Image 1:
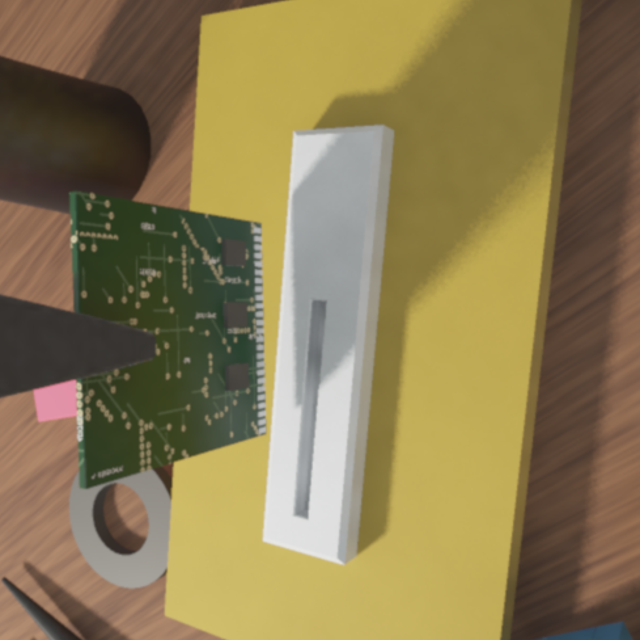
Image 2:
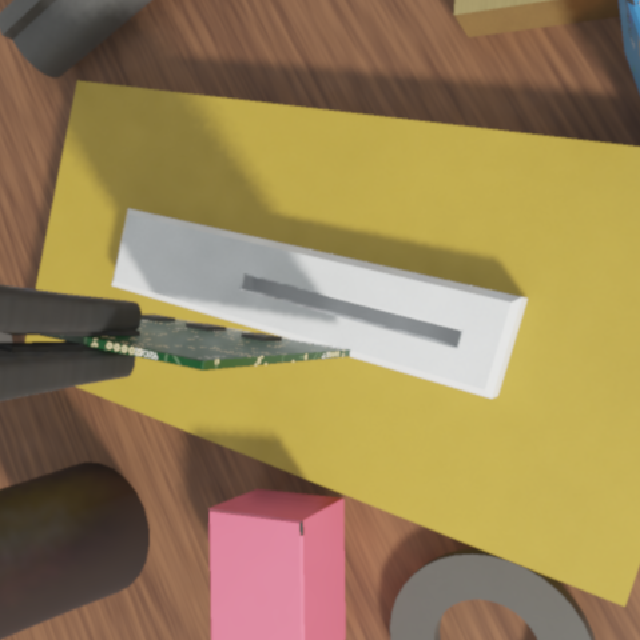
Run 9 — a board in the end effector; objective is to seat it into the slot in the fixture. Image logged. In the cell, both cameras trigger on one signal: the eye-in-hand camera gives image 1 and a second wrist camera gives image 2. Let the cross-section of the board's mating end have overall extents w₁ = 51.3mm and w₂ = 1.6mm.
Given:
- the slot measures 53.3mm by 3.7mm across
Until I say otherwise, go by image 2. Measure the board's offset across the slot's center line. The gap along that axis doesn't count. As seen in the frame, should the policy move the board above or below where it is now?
Above
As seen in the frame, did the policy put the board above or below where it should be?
Below
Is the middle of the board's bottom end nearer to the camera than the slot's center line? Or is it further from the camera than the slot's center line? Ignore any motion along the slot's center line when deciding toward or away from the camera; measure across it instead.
further
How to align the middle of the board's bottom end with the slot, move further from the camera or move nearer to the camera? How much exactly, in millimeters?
nearer, 21 mm
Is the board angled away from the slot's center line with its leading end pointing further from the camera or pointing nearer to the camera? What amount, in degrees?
0.0°
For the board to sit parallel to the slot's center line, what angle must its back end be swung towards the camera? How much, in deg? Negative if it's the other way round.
0.0
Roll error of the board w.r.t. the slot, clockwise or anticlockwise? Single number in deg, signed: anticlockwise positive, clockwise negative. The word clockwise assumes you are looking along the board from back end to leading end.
+6.2
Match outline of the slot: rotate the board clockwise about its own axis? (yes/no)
yes
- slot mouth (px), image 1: (309, 410)
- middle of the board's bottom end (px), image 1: (261, 329)
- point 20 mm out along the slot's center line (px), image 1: (271, 420)
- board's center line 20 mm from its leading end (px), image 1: (218, 332)
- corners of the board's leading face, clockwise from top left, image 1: (255, 225), (261, 225), (266, 431), (260, 431)
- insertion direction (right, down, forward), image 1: [0.60, -0.05, 0.80]
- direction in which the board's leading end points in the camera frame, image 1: [0.60, -0.05, 0.80]
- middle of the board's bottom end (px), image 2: (248, 334)
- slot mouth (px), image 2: (341, 308)
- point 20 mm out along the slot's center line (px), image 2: (309, 306)
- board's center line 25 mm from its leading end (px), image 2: (196, 335)
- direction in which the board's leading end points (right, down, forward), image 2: [0.56, -0.01, 0.83]
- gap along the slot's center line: 6 mm
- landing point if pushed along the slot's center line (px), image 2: (258, 334)
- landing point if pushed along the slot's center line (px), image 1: (272, 328)
